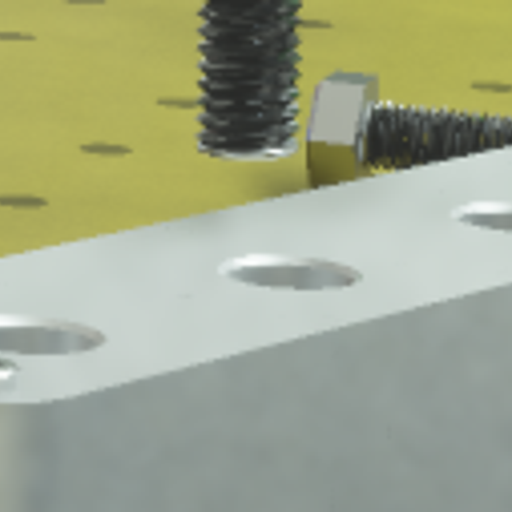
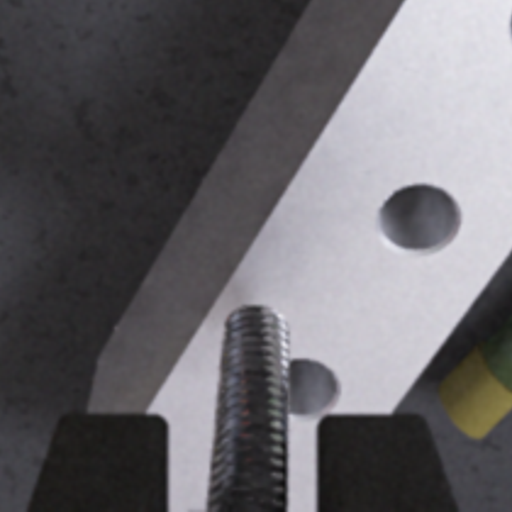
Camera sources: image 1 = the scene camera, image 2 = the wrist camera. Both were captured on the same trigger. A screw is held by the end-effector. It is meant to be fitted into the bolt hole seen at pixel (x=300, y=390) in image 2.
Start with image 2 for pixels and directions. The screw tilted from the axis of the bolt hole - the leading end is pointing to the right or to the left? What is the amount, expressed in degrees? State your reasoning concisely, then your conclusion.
Leading end at (255, 329)
20 mm back along its center line: (248, 493)
If it were straight, that would be at (259, 493)
The difference has a component of 10.9 px to the left
At about 10.5 px/mm, that's 10.9 / 10.5 = 1.0 mm
Its tail end leans asin(1.0 / 20) = 3° that way, so its leading end points to the right
=> Right, 3 degrees

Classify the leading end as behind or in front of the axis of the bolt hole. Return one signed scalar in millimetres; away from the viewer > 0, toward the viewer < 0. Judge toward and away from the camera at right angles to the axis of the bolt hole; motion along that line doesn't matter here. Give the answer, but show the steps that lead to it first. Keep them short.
Image 2: leading end at (255, 329), bolt hole at (300, 390)
Image 1: leading end at (247, 150), bolt hole at (290, 272)
Let g be the gap along the axis, d the offset away from image 2's camera, and s the offset to the right in image 2
s ≈ -5.1 mm
In image 2 it looks -6.5 mm out along the axis: 0.73 g + 0.68 d + 0.02 s = -6.5
In image 1 it looks 8.7 mm out along the axis: 0.98 g - 0.22 d - 0.02 s = 8.7
Solving: g = 5.4 mm, d = -15.2 mm
=> -15.2

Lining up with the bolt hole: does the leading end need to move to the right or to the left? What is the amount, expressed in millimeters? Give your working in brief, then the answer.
Leading end at (255, 329), bolt hole at (300, 390)
Gap along the axis ≈ 5.4 mm
Pushed straight in, it lands at (255, 295)
Its miss has a component of 40.4 px to the left
Scale that way ≈ 7.84 px/mm
Offset = 40.4 / 7.84 = 5.2 mm
=> Right, 5.2 mm
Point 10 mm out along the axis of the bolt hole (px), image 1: (300, 131)
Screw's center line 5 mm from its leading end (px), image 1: (248, 82)
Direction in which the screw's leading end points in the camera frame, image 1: [0.00, 0.91, 0.42]
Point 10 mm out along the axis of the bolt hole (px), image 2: (306, 462)
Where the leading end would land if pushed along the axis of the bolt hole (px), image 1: (242, 223)

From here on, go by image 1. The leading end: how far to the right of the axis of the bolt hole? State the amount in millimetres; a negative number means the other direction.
-3.8
